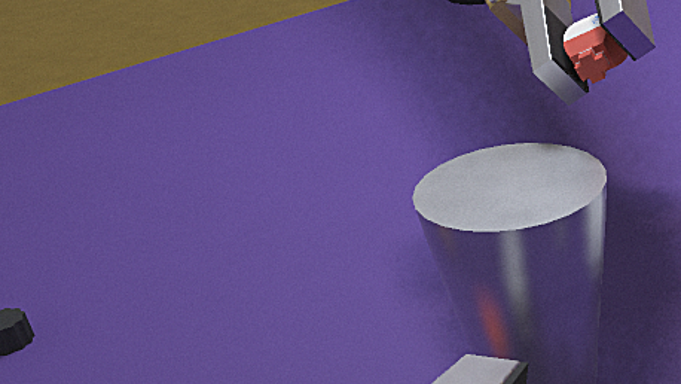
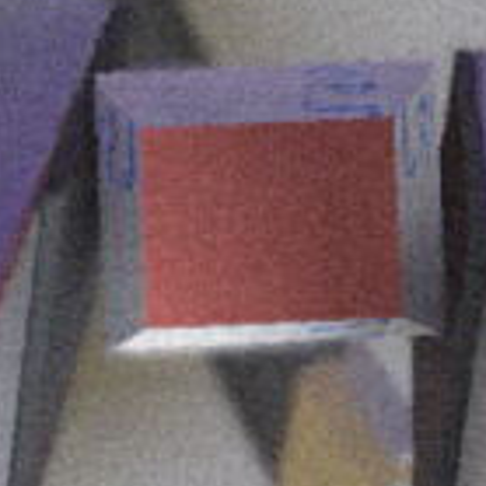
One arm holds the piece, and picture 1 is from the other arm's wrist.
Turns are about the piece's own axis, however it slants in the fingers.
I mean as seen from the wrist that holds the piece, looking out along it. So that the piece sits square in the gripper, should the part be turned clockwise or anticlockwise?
clockwise
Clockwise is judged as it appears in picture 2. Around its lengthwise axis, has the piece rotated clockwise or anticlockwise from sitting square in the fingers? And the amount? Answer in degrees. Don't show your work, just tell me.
10° anticlockwise
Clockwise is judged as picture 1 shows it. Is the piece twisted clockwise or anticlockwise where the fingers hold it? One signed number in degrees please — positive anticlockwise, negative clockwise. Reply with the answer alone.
-10
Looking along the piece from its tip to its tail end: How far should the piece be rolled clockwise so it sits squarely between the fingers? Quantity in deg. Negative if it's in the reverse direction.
-10
